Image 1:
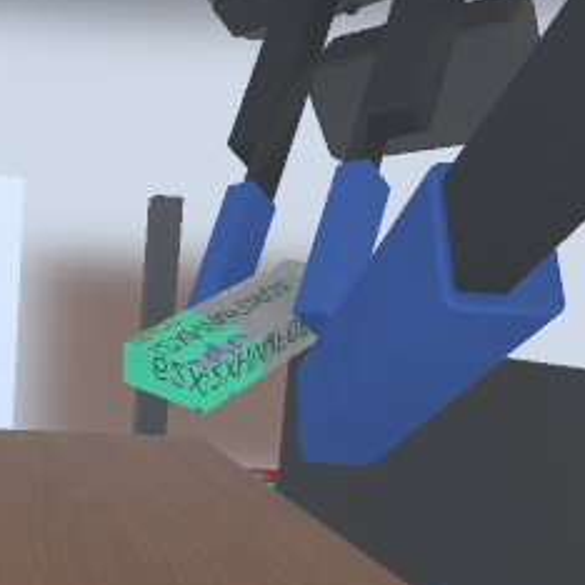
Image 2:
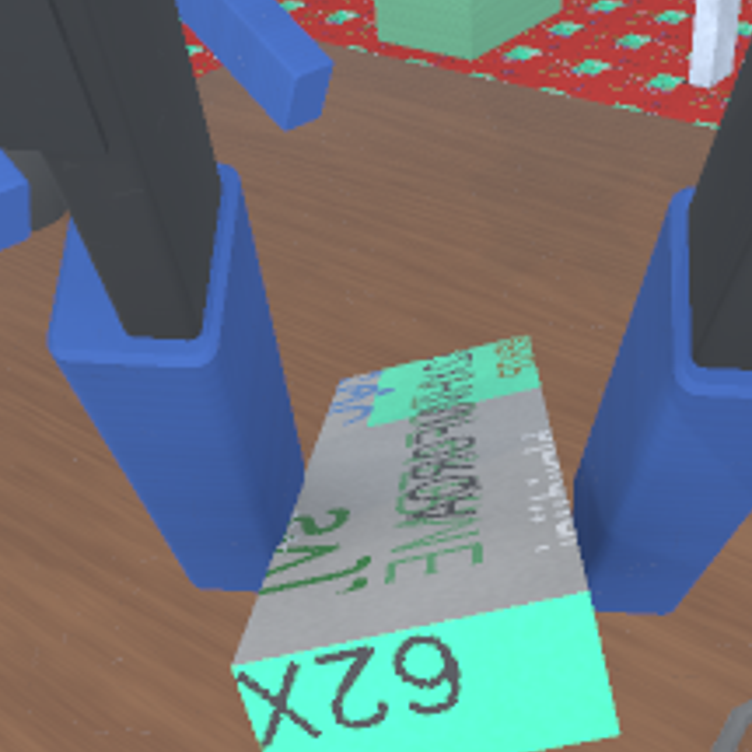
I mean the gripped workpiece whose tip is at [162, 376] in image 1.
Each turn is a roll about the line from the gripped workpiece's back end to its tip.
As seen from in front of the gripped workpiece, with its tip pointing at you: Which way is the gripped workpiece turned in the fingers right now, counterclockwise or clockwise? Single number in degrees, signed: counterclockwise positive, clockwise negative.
-17

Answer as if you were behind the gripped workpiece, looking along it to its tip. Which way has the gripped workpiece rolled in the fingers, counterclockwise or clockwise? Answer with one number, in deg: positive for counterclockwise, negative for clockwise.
17

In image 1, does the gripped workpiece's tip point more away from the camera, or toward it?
Toward

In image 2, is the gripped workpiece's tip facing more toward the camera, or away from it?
Away

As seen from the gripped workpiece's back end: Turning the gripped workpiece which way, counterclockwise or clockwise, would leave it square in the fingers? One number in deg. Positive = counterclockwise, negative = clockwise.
-17

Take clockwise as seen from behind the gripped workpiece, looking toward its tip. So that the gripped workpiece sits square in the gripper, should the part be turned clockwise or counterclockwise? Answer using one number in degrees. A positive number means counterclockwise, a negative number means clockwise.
-17
